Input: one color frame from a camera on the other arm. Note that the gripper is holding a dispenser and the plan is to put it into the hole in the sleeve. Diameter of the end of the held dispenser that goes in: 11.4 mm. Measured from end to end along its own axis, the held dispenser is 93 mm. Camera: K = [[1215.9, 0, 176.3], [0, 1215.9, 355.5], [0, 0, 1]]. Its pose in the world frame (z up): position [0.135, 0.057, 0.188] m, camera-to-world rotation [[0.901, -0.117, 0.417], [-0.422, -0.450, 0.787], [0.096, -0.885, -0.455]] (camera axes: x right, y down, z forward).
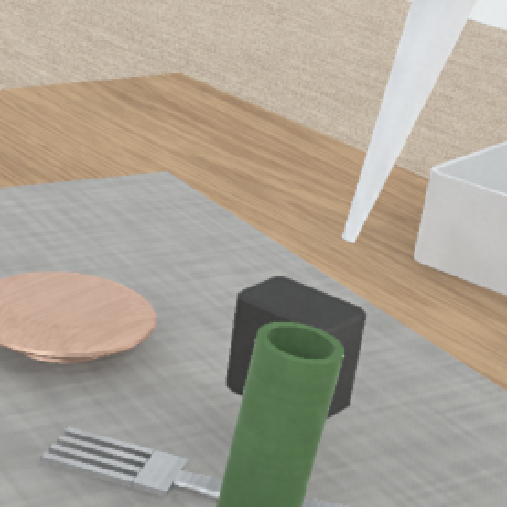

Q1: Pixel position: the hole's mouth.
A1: (300, 342)
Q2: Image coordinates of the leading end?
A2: (348, 239)
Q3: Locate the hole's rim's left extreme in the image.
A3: (267, 333)
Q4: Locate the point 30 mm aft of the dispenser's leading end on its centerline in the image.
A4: (413, 75)
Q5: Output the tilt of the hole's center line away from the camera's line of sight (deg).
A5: 65°
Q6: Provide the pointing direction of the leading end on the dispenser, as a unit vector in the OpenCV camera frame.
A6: [-0.33, 0.90, 0.30]
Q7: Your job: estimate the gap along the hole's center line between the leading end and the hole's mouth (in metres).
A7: 0.0170 m
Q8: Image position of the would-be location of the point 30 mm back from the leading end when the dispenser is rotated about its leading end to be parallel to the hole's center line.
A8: (392, 73)
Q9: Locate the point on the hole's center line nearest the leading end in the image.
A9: (323, 253)
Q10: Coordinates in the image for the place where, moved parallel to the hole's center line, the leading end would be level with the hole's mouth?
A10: (325, 325)
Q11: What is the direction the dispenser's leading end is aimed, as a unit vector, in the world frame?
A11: [-0.28, -0.03, -0.96]
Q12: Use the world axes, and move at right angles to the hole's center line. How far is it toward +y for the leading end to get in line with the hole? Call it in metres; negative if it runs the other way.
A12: -0.0056
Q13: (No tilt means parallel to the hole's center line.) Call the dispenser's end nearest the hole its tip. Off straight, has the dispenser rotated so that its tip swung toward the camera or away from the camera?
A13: Toward the camera
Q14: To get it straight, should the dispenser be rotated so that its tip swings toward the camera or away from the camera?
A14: Away from the camera
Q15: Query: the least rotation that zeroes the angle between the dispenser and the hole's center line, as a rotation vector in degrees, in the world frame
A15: [4, -12, -1]
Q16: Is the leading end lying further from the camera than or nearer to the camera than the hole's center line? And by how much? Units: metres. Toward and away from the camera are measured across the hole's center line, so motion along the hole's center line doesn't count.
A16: further, 0.0097 m
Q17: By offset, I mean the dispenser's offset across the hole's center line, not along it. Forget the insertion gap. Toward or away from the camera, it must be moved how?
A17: Toward the camera
